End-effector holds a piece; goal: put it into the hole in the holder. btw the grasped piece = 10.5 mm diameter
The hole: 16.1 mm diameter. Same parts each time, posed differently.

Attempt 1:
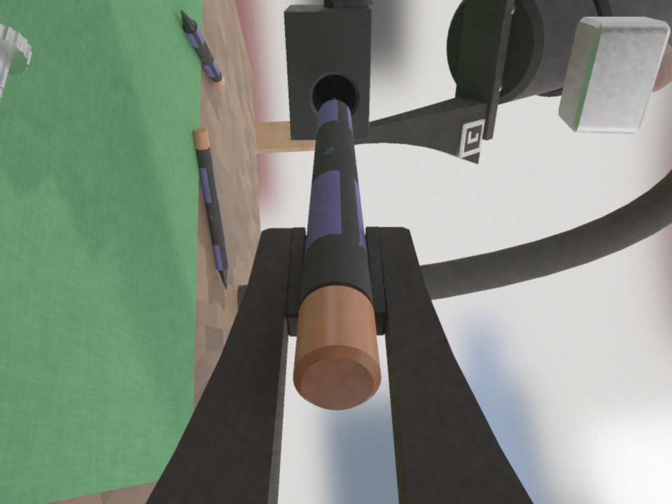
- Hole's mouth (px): (334, 98)
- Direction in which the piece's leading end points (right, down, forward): [-0.01, -0.51, 0.86]

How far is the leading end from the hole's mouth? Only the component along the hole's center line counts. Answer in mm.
Hard to tell when looking along the axis: probably 0 to 17 mm. A side view would help.

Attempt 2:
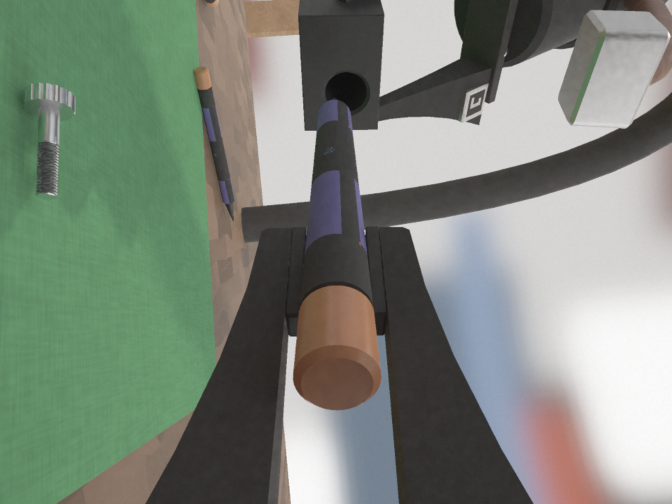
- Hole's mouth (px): (346, 94)
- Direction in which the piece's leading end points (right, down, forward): [-0.01, -0.51, 0.86]
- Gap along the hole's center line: 10.9 mm

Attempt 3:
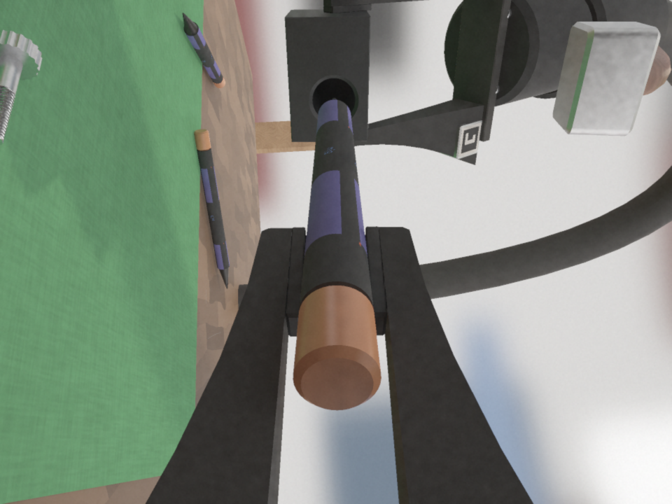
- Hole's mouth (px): (333, 101)
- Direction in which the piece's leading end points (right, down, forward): [-0.01, -0.51, 0.86]

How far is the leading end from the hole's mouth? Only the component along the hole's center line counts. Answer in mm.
Hard to tell when looking along the axis: probably 2 to 22 mm. A side view would help.
